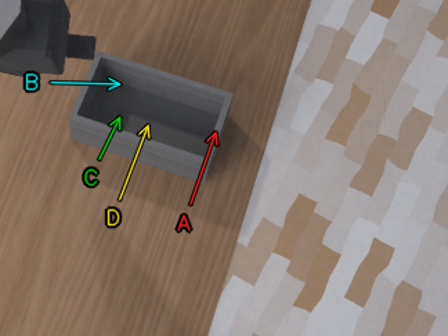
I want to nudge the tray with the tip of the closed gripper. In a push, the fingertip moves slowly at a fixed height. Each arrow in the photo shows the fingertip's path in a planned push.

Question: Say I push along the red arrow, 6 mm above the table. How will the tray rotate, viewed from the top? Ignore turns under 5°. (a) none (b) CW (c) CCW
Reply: c
